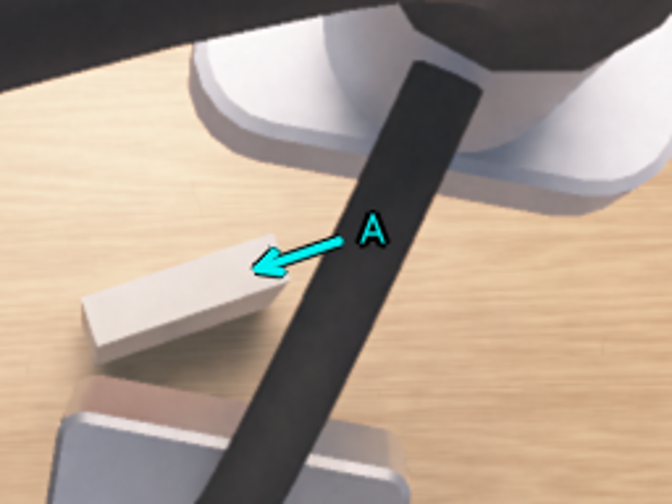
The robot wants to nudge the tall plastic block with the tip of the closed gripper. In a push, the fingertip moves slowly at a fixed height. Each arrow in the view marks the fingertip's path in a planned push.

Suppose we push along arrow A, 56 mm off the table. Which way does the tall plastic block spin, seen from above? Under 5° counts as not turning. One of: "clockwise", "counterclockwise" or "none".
none
